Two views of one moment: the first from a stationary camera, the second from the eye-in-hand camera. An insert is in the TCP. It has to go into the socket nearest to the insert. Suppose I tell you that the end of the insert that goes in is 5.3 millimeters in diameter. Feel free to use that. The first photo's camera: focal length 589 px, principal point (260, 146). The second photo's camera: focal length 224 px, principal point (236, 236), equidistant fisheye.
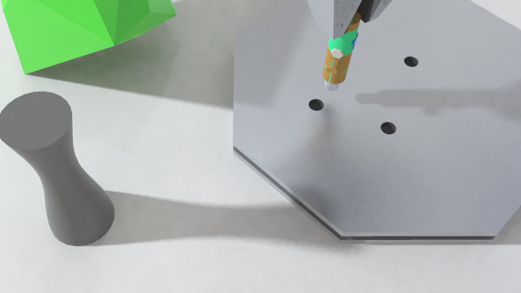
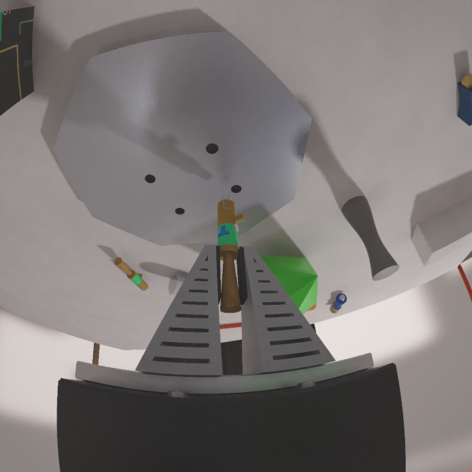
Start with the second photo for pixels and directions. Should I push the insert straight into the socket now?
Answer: Not yet. Move the insert 5.8 mm right and 1.8 mm to the far side. Then slide it straight in.

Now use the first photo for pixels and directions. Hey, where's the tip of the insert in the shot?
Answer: (331, 85)

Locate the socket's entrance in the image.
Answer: (316, 104)

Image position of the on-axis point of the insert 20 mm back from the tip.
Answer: (340, 47)

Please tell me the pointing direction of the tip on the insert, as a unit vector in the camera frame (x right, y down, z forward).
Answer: [-0.05, 0.58, 0.82]

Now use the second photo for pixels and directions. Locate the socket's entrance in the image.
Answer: (236, 189)

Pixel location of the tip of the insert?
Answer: (226, 197)

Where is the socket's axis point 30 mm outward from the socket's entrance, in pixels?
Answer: (242, 233)

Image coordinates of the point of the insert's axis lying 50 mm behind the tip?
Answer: (229, 291)

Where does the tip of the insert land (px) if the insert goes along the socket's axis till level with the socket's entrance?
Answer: (225, 187)

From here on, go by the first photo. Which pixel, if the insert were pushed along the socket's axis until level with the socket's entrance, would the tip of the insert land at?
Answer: (329, 98)

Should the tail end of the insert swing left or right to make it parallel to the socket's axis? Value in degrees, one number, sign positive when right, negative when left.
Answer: -1
